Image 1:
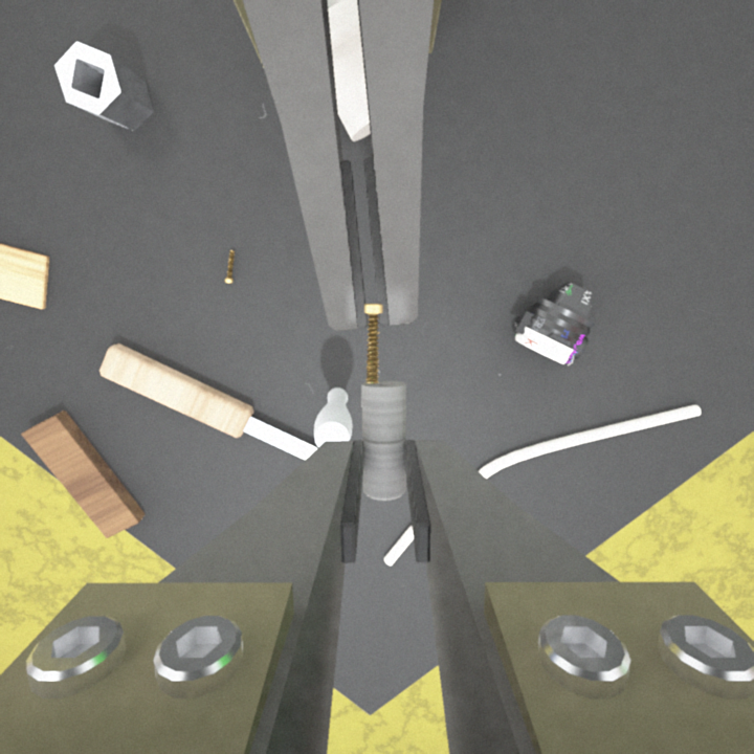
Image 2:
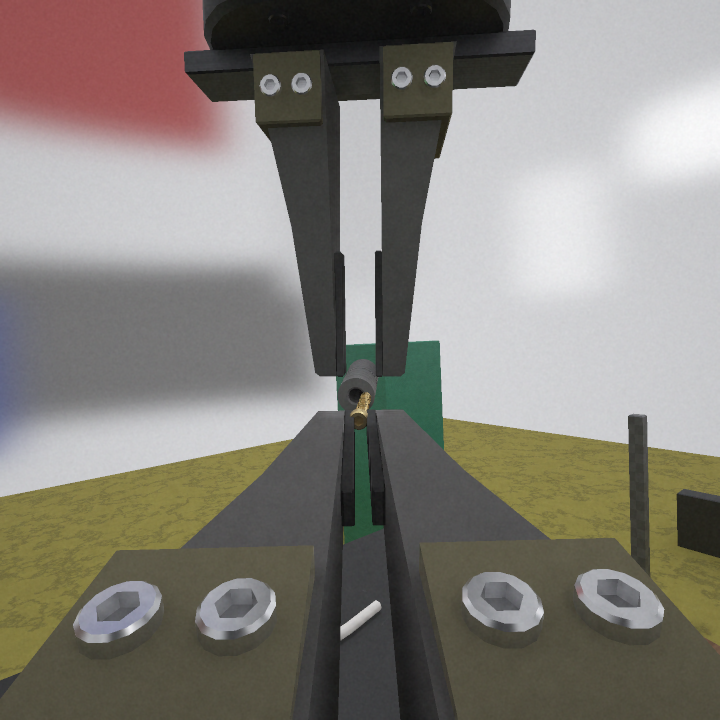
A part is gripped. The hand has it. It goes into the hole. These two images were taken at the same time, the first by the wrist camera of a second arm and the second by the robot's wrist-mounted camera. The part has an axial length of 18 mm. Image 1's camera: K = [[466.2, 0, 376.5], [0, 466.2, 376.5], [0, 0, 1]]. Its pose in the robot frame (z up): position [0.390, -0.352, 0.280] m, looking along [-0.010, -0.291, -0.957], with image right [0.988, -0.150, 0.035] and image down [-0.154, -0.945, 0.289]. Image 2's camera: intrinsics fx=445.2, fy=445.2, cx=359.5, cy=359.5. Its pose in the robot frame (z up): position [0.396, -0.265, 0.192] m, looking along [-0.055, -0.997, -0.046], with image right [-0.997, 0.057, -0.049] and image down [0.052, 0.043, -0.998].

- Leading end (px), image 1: [372, 383]
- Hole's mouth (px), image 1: [383, 383]
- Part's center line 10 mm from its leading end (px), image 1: [373, 339]
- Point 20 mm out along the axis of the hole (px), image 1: [383, 296]
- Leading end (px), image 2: [365, 397]
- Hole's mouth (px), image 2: [356, 396]
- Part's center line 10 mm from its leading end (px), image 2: [362, 409]
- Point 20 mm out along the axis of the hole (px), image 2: [348, 420]
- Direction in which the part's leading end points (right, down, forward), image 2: [0.11, -0.22, 0.97]
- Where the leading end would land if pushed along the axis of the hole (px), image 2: [365, 397]
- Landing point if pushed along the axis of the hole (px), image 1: [372, 383]
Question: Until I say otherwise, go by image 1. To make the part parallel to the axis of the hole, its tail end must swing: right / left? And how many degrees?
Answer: 2° left
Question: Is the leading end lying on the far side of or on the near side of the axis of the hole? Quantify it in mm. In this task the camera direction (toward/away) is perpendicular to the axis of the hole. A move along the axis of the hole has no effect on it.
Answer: 0.3 mm to the far side
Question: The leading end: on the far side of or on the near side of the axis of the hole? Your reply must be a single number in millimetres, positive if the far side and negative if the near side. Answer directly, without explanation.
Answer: +0.3
